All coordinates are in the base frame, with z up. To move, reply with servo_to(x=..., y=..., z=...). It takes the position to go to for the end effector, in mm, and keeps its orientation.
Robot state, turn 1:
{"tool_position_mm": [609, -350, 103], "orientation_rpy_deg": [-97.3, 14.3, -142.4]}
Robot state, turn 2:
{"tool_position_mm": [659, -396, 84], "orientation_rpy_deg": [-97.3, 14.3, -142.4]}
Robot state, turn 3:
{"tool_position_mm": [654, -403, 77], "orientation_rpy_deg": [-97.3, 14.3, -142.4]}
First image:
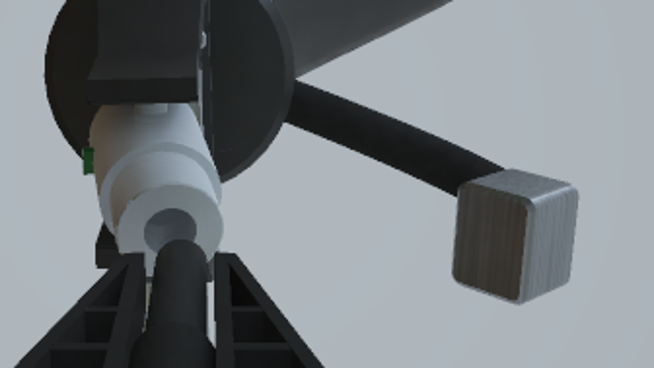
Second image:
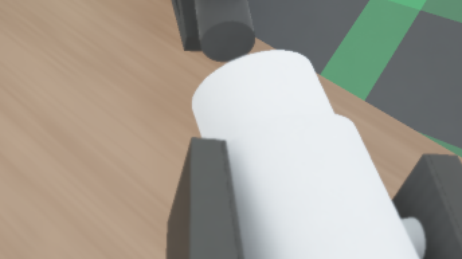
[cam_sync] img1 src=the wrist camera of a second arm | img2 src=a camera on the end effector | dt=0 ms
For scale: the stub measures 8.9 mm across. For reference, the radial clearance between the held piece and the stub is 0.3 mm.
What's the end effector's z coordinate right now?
77 mm
